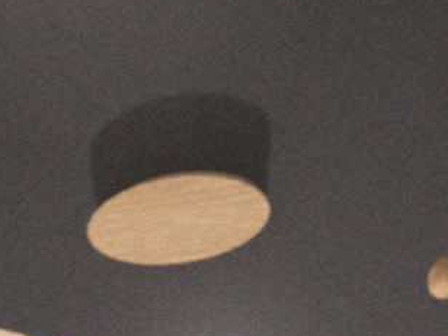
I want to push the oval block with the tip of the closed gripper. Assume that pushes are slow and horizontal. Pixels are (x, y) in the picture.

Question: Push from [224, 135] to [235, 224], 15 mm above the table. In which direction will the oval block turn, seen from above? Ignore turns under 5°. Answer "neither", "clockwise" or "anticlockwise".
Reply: clockwise
